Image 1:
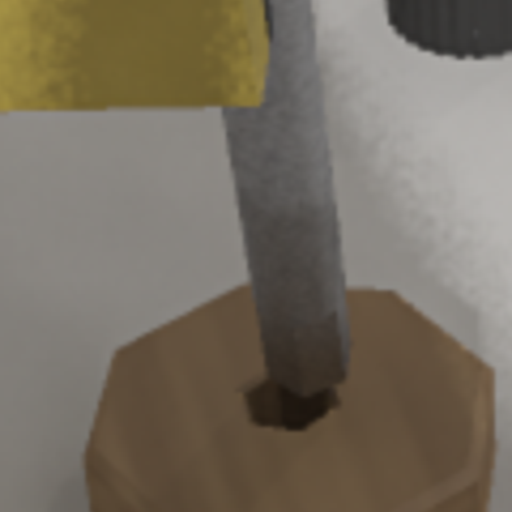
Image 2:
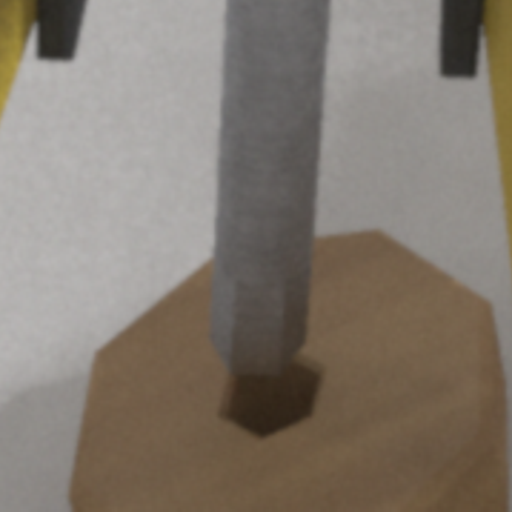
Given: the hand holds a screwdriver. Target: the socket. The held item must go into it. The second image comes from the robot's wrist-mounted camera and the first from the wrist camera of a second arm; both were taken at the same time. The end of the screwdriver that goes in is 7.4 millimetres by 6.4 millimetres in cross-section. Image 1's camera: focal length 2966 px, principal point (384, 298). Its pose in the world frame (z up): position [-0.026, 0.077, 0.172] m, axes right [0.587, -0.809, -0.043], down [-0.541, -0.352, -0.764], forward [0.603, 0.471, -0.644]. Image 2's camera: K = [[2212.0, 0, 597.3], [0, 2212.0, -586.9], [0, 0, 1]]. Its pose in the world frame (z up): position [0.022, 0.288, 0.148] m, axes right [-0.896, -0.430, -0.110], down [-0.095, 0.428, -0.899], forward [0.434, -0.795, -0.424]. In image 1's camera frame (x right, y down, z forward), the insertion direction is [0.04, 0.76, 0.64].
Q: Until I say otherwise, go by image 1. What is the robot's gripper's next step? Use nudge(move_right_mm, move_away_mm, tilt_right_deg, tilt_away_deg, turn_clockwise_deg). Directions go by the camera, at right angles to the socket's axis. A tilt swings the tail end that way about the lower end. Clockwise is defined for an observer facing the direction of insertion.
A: nudge(-1.9, -0.4, 2, 12, -22)

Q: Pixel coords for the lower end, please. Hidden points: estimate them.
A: (309, 363)

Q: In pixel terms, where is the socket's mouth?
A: (288, 396)

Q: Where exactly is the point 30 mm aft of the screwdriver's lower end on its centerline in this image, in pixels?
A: (275, 122)

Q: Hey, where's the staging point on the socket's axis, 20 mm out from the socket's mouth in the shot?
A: (272, 204)

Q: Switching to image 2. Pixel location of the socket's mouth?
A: (272, 391)

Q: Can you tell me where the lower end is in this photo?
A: (257, 345)

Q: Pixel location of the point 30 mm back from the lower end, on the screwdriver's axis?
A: (276, 38)

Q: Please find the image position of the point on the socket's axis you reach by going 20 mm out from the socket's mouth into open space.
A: (225, 197)

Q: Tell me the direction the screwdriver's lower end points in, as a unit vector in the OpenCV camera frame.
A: [-0.11, 0.91, 0.41]

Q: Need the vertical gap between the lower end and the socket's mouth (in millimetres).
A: 3 mm

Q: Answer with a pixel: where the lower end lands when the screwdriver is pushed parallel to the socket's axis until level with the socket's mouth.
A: (264, 373)

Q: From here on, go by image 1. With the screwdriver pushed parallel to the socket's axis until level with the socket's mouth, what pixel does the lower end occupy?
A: (312, 391)
